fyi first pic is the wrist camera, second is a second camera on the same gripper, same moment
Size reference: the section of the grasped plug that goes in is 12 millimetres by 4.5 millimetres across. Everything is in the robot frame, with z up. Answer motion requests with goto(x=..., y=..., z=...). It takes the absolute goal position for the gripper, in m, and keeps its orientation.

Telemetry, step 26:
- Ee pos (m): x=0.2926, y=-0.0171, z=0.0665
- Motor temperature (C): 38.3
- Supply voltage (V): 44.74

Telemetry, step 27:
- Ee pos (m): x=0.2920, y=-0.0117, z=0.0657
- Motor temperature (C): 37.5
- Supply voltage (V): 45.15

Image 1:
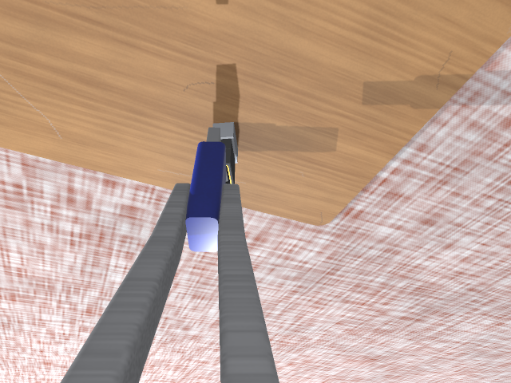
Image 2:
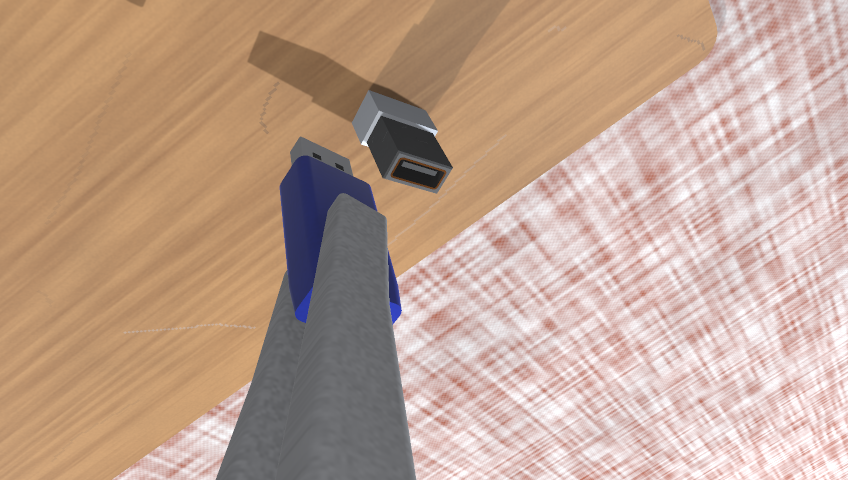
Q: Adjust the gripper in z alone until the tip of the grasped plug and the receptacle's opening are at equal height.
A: goto(x=0.2920, y=-0.0117, z=0.0588)
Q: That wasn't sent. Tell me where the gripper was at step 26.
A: x=0.2926, y=-0.0171, z=0.0665
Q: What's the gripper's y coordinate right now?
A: -0.0117
